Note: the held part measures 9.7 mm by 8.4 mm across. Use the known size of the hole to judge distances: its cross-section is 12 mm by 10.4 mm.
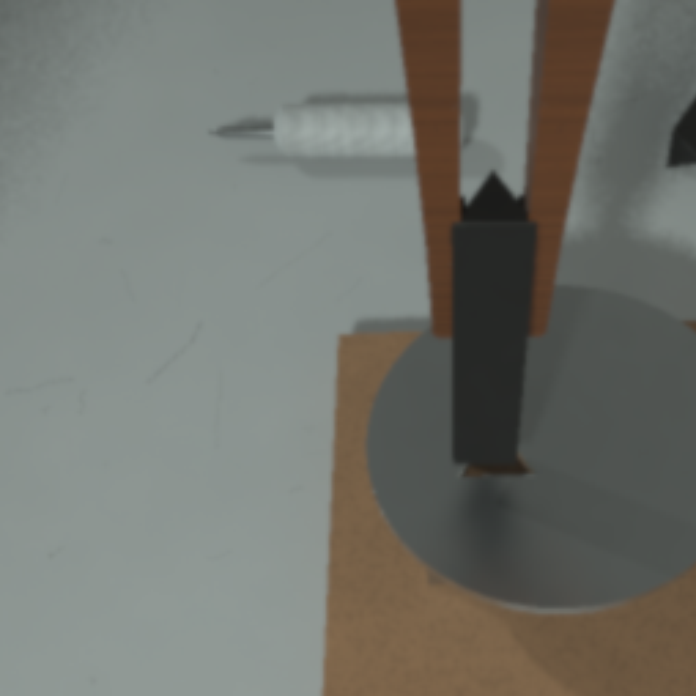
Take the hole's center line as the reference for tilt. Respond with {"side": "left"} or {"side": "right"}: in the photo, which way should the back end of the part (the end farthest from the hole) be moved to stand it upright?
{"side": "left"}
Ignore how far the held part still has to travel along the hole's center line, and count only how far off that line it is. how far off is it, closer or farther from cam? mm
closer, 2.6 mm
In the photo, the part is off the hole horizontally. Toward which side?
The left side
